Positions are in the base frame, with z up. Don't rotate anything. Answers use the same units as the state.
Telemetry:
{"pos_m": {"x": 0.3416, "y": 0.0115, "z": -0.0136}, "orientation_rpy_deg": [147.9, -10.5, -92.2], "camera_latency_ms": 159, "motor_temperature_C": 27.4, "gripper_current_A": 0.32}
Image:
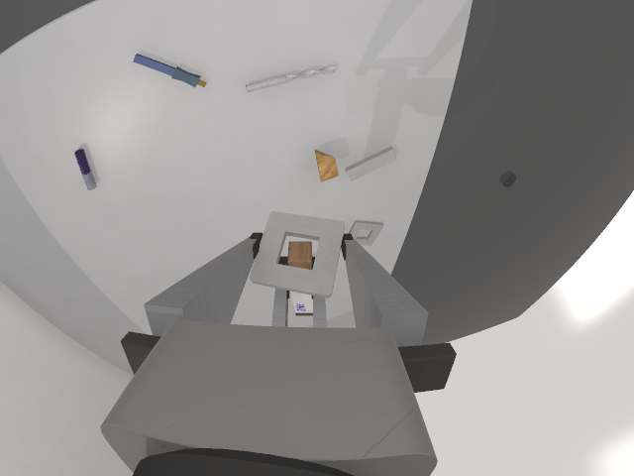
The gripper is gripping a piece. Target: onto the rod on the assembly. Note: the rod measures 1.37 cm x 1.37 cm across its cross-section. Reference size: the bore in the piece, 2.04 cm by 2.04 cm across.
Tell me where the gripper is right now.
{"x": 0.3416, "y": 0.0115, "z": -0.0136}
